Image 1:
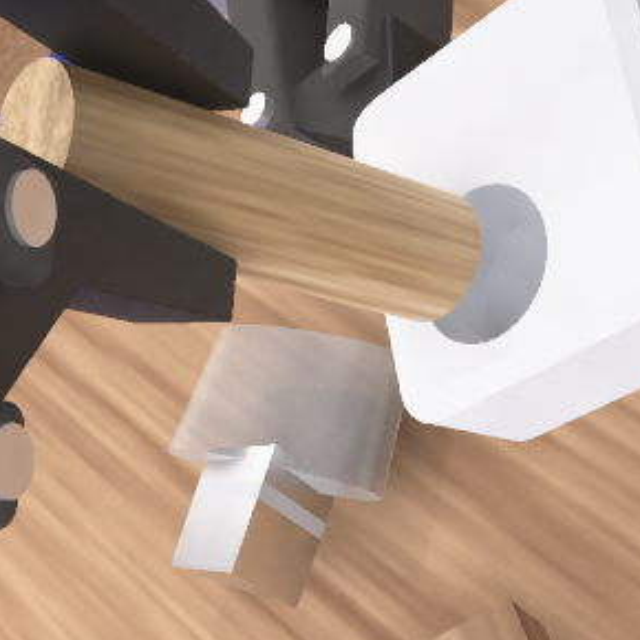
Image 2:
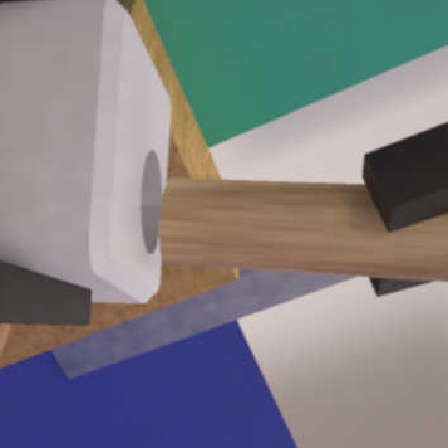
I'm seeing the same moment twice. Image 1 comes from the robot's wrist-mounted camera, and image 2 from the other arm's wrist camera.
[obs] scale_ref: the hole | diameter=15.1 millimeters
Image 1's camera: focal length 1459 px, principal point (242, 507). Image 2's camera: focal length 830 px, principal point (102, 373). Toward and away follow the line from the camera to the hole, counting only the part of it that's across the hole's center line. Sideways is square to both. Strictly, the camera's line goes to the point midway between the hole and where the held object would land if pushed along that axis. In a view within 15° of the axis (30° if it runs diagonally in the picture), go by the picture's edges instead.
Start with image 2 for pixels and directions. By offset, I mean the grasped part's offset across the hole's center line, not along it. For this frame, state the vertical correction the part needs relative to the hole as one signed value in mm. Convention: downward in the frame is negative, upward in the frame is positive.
+2.7 mm

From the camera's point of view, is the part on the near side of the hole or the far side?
The near side.

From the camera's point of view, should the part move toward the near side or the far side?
Toward the far side.

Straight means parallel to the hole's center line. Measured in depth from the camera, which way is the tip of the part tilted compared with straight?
Away from the camera

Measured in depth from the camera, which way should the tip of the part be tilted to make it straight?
Toward the camera

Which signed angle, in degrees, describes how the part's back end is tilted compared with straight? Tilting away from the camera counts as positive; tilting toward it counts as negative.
-2°

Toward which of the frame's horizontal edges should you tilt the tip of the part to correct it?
Toward the bottom edge

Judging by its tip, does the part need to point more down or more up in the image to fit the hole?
down
